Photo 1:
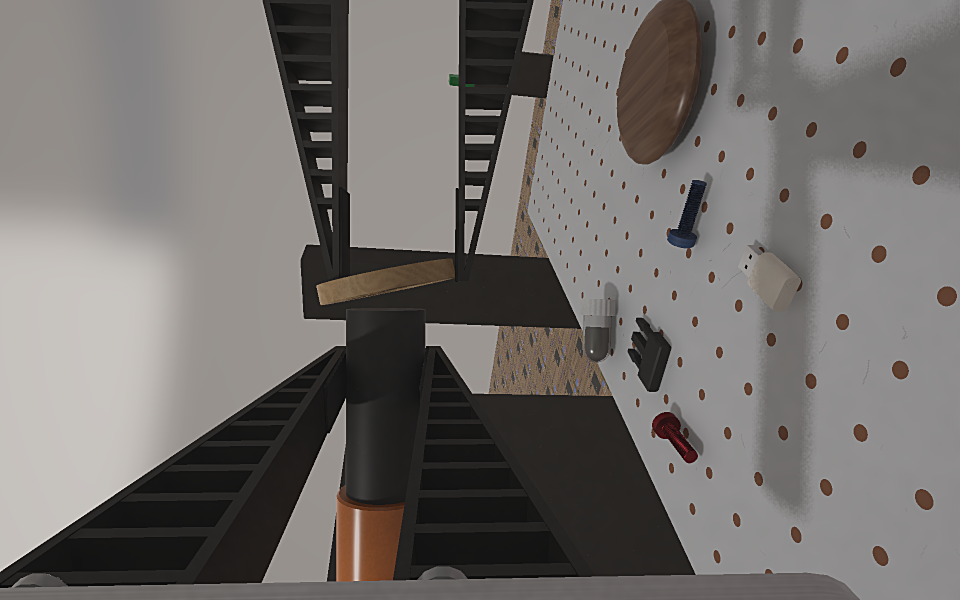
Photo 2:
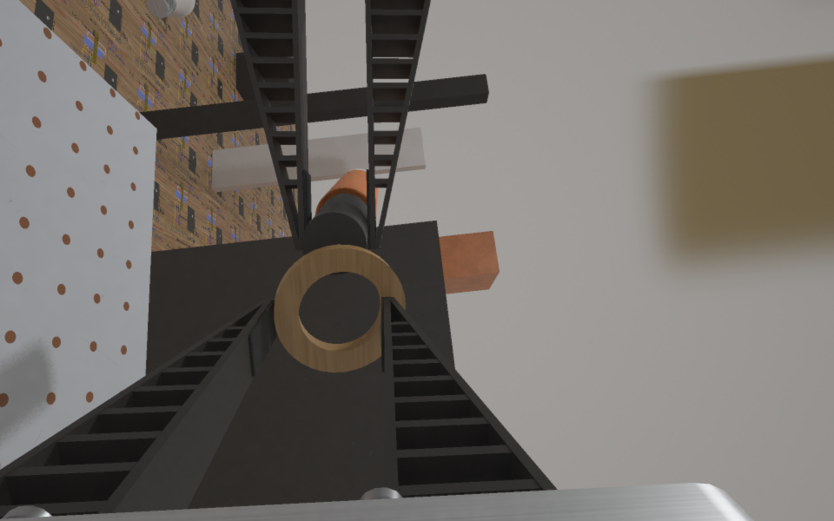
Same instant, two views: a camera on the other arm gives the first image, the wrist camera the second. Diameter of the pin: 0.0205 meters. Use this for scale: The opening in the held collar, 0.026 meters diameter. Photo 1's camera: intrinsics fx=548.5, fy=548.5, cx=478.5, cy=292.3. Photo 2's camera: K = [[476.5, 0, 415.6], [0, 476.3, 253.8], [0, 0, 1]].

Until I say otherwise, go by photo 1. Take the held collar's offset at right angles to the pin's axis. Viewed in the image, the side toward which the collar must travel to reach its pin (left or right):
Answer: Left
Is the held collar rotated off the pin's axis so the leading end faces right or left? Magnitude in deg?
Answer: Right, 12°
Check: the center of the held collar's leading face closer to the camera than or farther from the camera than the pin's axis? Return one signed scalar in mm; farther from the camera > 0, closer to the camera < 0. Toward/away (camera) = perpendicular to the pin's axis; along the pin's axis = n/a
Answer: +19.2
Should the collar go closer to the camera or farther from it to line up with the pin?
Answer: Closer
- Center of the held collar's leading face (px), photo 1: (389, 291)
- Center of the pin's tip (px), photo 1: (386, 309)
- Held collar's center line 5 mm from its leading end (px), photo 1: (386, 274)
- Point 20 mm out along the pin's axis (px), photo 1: (386, 233)
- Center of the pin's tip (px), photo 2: (334, 244)
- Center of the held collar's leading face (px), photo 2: (340, 306)
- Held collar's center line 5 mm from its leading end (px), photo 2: (342, 311)
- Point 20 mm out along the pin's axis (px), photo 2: (327, 260)
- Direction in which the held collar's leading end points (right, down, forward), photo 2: [-0.27, -0.24, 0.93]
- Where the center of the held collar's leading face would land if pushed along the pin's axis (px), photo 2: (341, 301)
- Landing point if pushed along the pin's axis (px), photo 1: (389, 306)
